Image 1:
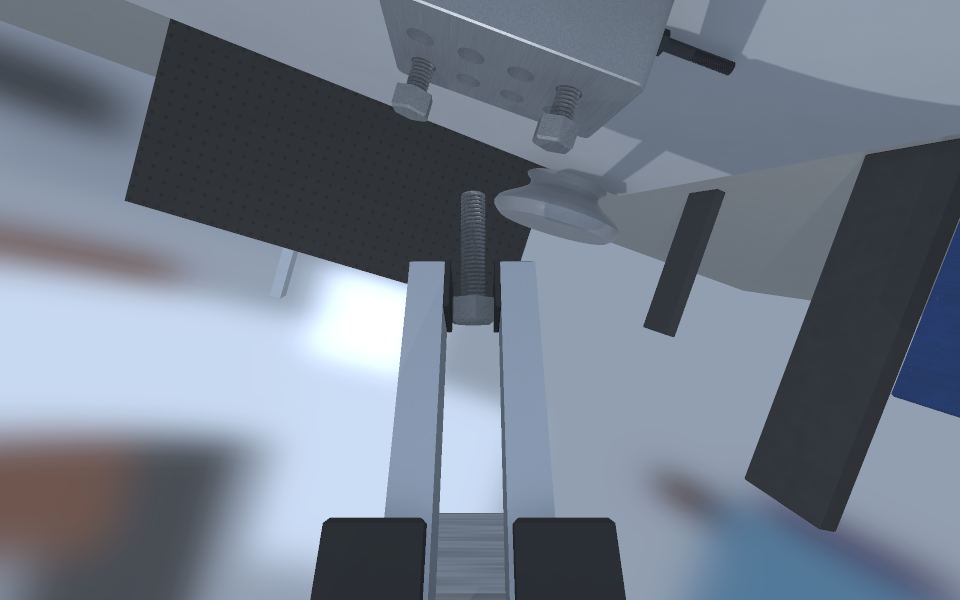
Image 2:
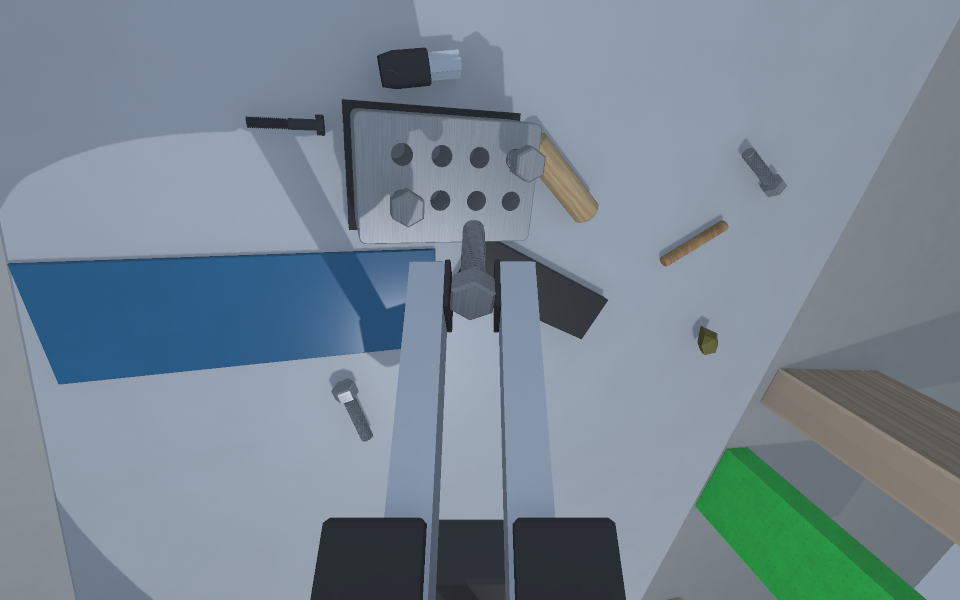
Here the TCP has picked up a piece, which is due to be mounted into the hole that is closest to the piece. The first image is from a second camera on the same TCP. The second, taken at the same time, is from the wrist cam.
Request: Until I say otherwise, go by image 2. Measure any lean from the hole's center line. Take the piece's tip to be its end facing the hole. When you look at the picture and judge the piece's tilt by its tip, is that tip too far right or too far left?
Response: The tip is too far right.
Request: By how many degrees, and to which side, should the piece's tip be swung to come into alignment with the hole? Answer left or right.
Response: 17 degrees, left
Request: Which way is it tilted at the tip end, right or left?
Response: right
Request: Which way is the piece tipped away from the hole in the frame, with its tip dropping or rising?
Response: rising
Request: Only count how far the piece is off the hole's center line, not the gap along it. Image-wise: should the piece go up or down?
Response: Up
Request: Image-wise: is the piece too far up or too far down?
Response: Too far down
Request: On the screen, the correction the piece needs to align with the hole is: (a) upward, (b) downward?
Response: (a) upward
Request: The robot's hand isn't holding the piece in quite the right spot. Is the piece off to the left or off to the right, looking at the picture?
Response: It's off to the right.
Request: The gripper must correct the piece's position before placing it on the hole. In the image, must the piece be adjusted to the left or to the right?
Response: To the left
